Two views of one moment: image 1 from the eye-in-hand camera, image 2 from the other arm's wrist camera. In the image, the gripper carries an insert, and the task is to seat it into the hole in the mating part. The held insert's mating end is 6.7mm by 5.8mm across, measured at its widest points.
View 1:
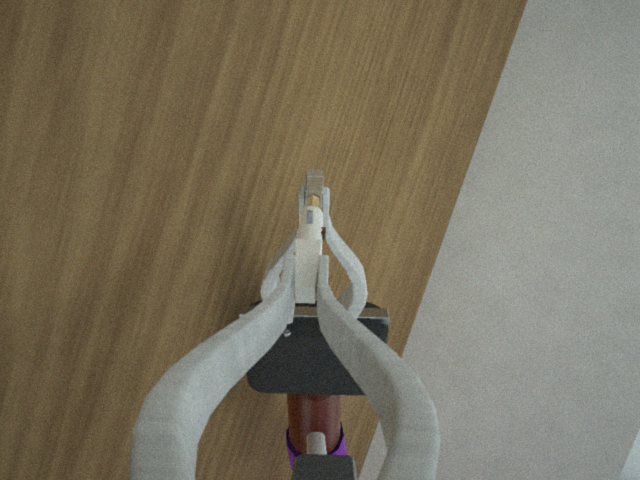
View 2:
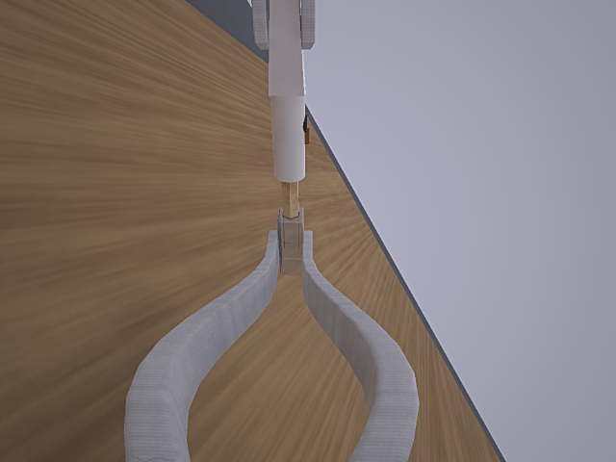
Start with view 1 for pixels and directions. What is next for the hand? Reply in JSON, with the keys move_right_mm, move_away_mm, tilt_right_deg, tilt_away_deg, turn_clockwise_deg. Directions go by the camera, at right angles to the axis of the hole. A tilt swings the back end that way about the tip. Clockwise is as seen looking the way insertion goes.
{"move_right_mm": 0.0, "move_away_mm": 0.0, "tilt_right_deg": 0, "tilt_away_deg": 0, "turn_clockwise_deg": 0}
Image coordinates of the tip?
[313, 200]
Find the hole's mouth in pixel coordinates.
[313, 199]
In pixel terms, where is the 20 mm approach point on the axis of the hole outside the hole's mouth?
[311, 219]
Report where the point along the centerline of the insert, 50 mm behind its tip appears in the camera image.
[308, 257]
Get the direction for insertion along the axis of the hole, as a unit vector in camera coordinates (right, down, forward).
[0.03, -0.55, 0.83]
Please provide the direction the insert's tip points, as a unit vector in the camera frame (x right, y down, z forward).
[0.02, -0.55, 0.83]
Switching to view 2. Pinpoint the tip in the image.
[290, 213]
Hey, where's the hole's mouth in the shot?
[290, 214]
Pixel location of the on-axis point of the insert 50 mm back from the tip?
[287, 73]
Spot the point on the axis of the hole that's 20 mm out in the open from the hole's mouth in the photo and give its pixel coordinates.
[289, 166]
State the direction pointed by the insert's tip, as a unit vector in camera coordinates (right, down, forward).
[-0.01, 0.80, 0.60]
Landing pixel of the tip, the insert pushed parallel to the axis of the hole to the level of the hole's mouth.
[290, 214]
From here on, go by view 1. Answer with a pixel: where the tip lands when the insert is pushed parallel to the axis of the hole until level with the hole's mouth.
[313, 199]
